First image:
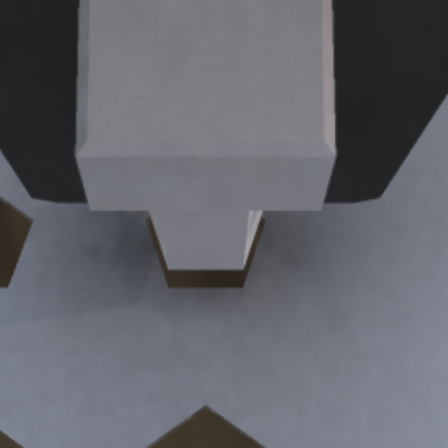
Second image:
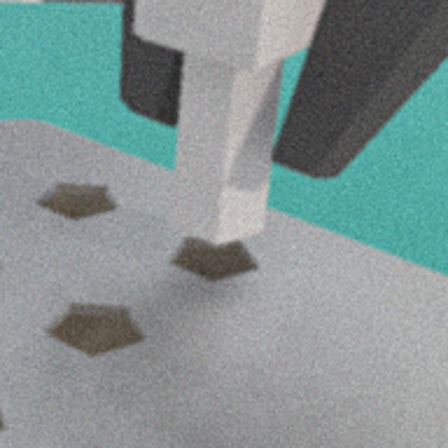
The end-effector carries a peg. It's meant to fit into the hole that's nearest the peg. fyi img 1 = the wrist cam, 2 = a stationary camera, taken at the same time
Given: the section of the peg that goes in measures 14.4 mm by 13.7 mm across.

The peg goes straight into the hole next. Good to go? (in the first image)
Yes. It's lined up and straight, so slide it straight in.
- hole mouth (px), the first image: [205, 238]
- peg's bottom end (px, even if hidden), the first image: [205, 223]
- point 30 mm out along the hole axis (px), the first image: [205, 137]
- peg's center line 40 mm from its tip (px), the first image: [205, 62]
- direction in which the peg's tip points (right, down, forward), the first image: [0.00, 0.20, 0.98]
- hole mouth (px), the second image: [213, 257]
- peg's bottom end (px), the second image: [215, 225]
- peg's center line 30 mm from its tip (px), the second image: [234, 44]
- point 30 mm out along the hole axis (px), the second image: [231, 83]
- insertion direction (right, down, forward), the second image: [0.00, 0.85, 0.52]
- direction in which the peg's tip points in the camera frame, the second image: [0.00, 0.85, 0.52]
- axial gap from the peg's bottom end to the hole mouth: 6.1 mm
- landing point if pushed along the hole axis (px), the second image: [212, 258]
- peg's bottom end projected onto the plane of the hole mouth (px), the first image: [205, 239]
